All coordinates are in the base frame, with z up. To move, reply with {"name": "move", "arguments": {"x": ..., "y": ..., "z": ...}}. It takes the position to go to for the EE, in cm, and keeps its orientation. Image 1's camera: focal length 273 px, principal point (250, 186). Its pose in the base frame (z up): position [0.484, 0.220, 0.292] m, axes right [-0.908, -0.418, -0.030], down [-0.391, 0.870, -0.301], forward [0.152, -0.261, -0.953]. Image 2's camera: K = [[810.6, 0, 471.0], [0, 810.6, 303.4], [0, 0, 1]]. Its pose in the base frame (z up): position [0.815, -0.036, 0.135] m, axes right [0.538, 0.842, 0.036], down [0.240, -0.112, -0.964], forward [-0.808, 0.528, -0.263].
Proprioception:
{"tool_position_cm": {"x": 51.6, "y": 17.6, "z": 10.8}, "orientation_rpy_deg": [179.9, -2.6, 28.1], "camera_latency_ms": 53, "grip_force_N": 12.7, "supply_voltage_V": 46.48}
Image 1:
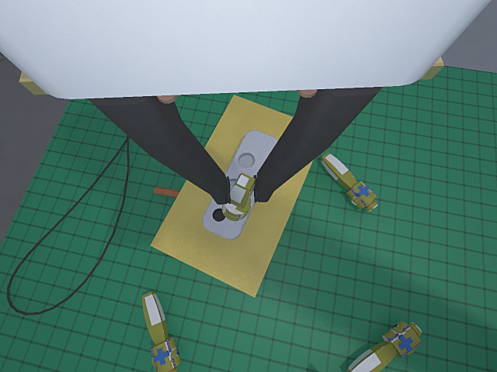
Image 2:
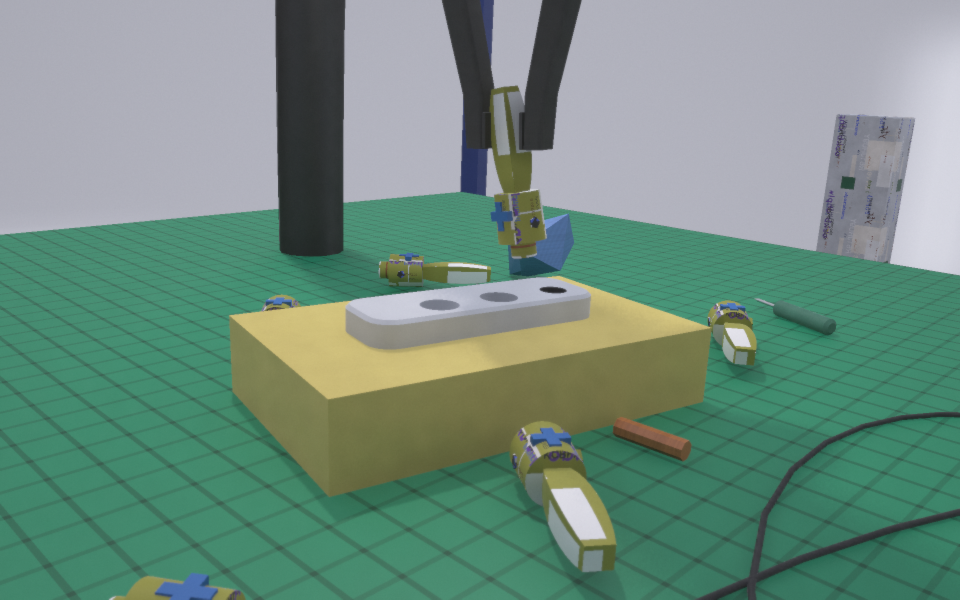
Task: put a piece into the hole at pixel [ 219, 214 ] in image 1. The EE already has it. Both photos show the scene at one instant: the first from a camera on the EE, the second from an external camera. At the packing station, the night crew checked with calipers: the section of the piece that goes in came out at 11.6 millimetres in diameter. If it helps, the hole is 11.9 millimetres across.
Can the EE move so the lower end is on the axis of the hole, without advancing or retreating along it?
{"name": "move", "arguments": {"x": 52.9, "y": 18.3, "z": 10.8}}
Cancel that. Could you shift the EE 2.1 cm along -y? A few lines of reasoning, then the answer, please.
Now at {"x": 51.6, "y": 17.6, "z": 10.8}
Move by {"x": 0.0, "y": -2.1, "z": 0.0}
x: 51.6 + 0.0 = 51.6
y: 17.6 - 2.1 = 15.5
z: 10.8 + 0.0 = 10.8
Final answer: {"name": "move", "arguments": {"x": 51.6, "y": 15.5, "z": 10.8}}
